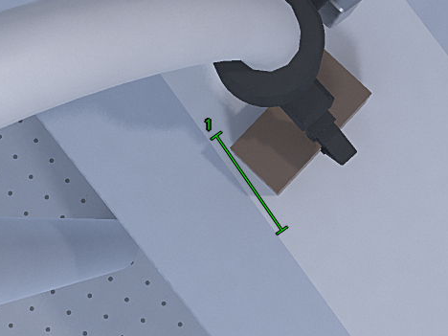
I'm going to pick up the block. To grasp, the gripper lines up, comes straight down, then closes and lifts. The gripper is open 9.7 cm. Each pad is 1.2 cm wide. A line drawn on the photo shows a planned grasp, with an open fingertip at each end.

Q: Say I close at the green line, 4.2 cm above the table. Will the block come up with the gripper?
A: No.
